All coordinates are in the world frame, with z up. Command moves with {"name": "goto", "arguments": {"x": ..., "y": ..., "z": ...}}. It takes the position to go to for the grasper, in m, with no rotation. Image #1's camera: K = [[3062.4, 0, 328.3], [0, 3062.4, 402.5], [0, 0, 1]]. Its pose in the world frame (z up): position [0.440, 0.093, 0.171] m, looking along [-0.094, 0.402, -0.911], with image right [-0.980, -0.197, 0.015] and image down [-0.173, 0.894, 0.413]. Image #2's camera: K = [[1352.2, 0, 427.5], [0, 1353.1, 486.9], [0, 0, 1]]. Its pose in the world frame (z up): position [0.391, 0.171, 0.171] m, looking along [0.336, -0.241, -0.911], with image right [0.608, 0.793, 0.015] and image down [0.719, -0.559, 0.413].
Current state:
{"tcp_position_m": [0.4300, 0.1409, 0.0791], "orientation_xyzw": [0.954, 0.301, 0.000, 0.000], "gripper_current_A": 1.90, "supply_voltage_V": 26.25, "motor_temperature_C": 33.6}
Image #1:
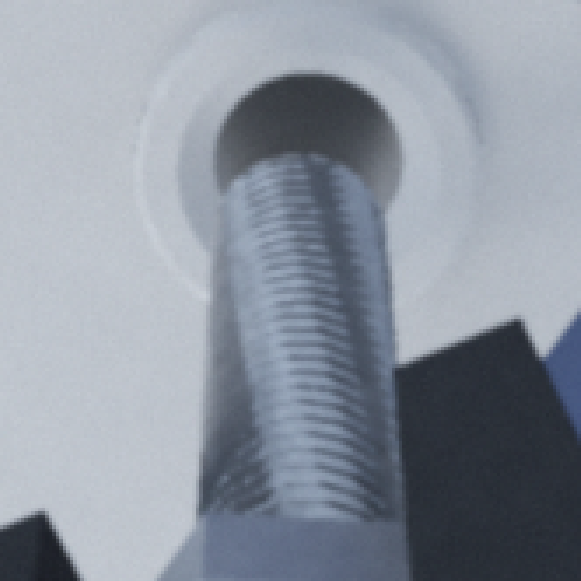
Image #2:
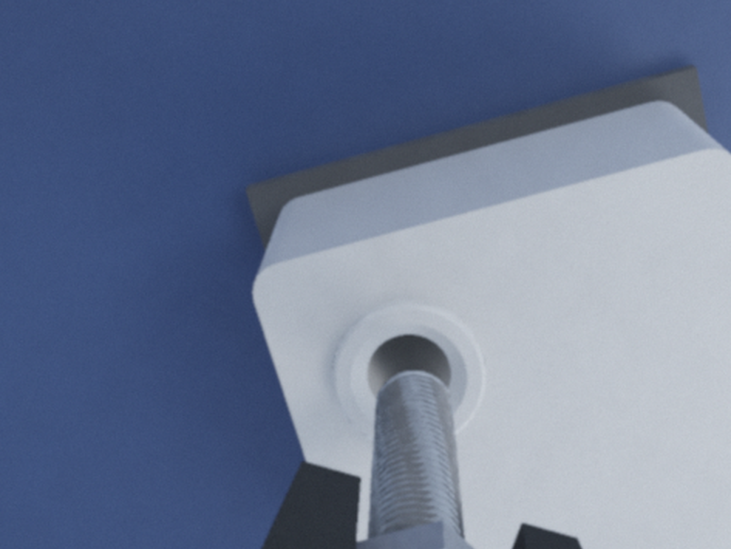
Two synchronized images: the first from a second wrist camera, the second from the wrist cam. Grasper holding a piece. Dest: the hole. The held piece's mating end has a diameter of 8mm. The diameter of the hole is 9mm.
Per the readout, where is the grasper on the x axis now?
0.4300 m
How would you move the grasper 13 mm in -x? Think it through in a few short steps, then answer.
Now at [0.4300, 0.1409, 0.0791]
Move by [-0.0130, 0.0000, 0.0000]
x: 0.4300 - 0.0130 = 0.4170
y: 0.1409 + 0.0000 = 0.1409
z: 0.0791 + 0.0000 = 0.0791
Final answer: {"name": "goto", "arguments": {"x": 0.4170, "y": 0.1409, "z": 0.0791}}
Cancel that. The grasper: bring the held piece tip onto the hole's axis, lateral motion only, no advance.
{"name": "goto", "arguments": {"x": 0.4296, "y": 0.1406, "z": 0.0791}}
